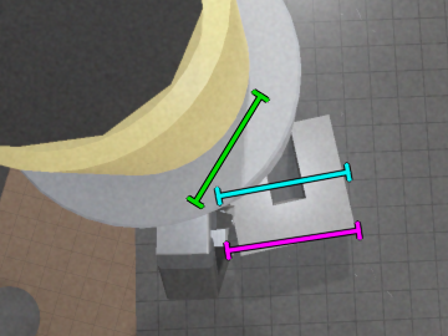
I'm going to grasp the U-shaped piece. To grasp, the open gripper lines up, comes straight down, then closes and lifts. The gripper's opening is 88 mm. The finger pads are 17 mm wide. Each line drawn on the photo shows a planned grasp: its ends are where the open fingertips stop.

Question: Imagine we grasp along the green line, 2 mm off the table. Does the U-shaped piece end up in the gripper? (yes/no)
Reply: no
